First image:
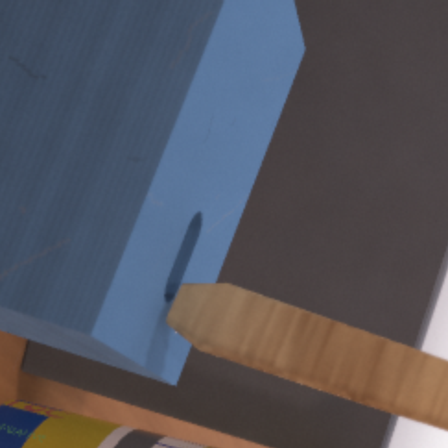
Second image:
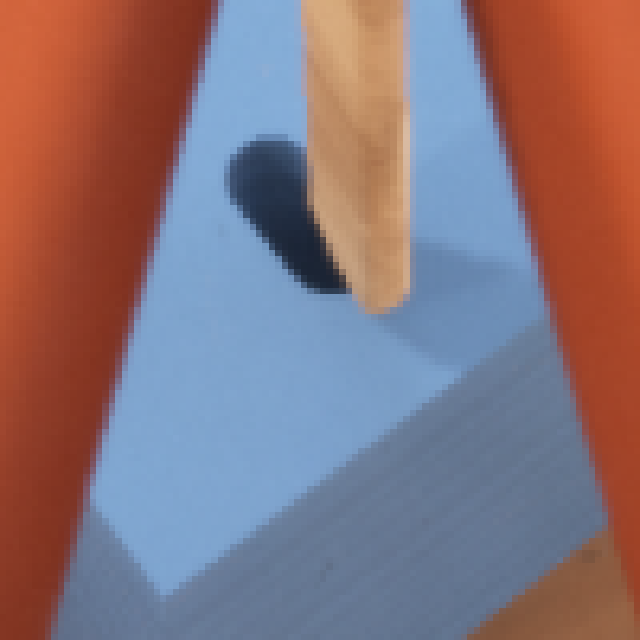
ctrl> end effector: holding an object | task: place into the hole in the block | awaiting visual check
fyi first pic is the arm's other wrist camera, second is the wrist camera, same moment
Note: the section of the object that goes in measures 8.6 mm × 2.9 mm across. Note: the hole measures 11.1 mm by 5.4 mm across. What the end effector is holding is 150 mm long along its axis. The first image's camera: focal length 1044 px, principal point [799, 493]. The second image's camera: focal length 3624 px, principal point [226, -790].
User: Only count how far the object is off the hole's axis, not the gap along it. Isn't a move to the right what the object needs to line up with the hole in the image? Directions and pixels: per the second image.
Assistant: No

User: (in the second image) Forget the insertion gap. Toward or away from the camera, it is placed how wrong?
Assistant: Too much toward the camera

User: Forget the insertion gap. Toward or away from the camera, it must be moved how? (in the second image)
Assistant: Away from the camera

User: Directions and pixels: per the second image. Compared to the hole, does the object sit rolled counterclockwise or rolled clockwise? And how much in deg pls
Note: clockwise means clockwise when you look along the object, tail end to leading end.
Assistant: clockwise, 10.8°

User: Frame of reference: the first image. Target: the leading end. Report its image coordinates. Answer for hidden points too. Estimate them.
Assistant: [175, 303]

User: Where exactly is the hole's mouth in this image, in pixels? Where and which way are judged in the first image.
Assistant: [183, 257]

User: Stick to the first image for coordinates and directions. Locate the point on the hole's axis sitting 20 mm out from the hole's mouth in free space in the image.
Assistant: [363, 320]

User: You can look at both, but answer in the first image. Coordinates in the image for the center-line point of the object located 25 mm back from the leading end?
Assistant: [398, 379]

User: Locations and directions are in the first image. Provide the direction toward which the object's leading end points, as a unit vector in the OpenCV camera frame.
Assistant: [-0.90, -0.31, -0.30]

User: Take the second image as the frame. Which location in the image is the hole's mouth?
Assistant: [301, 214]

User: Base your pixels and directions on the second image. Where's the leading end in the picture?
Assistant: [360, 274]

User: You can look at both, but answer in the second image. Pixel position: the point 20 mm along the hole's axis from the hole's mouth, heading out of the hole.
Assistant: [297, 38]

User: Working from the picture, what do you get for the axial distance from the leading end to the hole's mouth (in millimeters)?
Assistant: 0.9 mm

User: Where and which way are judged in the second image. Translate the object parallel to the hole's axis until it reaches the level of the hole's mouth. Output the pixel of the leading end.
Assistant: [360, 281]

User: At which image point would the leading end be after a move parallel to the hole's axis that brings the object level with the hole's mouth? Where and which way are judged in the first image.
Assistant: [167, 300]

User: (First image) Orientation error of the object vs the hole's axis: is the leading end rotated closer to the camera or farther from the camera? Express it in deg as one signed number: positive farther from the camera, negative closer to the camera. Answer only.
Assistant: 0.9
